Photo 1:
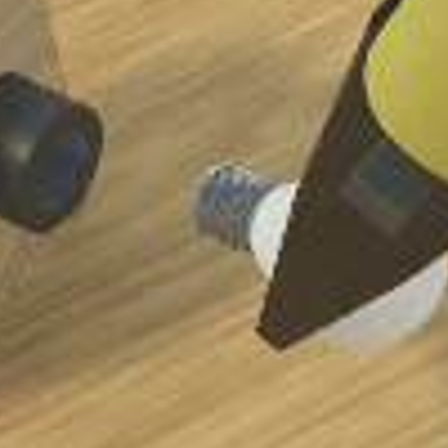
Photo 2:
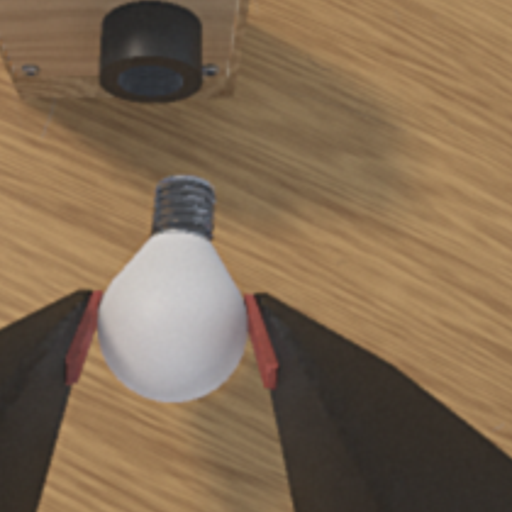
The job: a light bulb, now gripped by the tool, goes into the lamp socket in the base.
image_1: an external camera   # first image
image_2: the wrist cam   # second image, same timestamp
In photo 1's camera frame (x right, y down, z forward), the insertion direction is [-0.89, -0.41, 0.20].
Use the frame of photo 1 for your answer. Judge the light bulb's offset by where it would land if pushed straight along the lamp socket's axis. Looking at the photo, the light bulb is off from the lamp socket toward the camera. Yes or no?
No
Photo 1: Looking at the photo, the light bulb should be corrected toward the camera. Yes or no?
Yes
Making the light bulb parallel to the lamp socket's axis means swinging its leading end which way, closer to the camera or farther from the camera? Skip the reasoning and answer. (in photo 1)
Closer
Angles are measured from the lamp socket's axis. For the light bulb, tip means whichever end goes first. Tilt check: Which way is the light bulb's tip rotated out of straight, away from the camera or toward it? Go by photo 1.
The tip is rotated 10° away from the camera.
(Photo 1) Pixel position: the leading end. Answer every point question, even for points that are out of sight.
(216, 198)
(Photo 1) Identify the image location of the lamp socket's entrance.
(60, 169)
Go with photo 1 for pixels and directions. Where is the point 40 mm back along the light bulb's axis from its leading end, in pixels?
(395, 274)
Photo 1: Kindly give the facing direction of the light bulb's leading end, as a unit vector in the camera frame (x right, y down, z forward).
[-0.85, -0.37, 0.38]
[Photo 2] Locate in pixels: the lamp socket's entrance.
(150, 81)
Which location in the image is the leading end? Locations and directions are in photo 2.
(186, 189)
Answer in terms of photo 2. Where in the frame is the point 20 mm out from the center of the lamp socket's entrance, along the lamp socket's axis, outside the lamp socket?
(148, 159)
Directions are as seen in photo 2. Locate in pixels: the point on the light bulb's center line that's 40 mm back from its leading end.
(168, 364)
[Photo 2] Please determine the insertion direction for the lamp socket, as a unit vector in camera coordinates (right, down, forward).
[0.04, -0.98, 0.18]
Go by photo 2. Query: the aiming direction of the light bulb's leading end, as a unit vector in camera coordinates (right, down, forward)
[0.12, -0.93, 0.33]
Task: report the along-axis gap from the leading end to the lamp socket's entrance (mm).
26.8 mm
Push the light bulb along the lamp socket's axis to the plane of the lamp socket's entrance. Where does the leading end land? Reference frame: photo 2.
(186, 82)
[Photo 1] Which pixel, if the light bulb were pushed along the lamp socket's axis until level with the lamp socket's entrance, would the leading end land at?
(89, 139)
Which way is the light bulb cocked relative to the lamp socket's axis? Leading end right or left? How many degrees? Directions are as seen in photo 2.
Right, 4°
